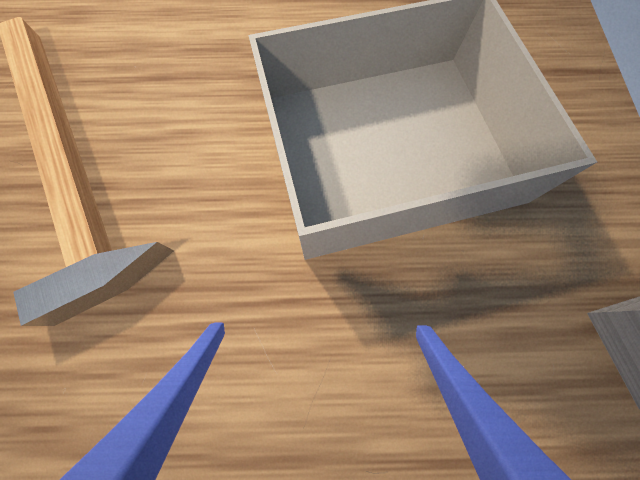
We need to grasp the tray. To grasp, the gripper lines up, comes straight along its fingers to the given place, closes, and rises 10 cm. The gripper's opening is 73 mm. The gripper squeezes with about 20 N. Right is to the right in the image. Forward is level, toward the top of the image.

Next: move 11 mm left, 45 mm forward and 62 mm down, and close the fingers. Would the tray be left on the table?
Yes.

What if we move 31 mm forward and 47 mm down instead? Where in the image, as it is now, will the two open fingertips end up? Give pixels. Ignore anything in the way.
(256, 270) and (384, 272)

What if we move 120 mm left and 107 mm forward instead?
(0, 100) and (148, 102)

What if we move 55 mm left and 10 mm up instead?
(57, 328) and (267, 331)

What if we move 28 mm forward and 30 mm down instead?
(249, 270) and (391, 272)

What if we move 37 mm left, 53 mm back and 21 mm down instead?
(136, 467) and (320, 470)

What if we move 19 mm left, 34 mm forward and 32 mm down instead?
(213, 259) and (352, 261)

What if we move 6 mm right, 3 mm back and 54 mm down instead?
(265, 334) and (396, 336)
